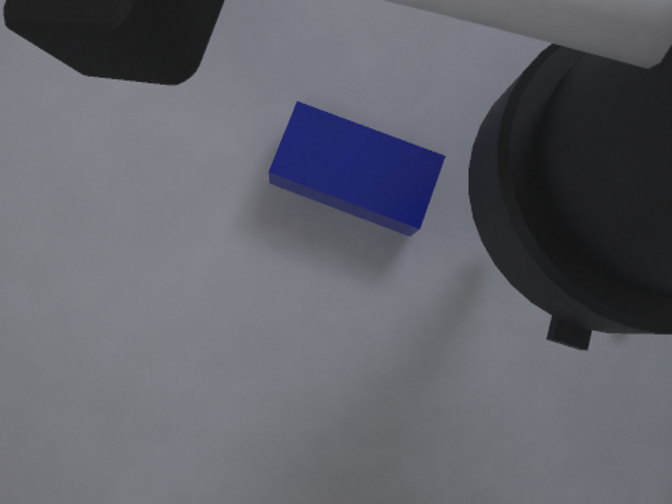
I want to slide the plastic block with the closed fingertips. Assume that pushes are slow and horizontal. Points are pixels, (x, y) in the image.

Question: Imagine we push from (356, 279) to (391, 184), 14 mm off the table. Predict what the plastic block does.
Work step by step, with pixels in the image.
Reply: In the image, it goes mostly up.
The center of mass is at (354, 170).
The push's line passes right of the center of mass.
Pushing up, right of the center of mass, turns it counterclockwise.
Answer: It slides, and turns counterclockwise by about 30° (seen from above).
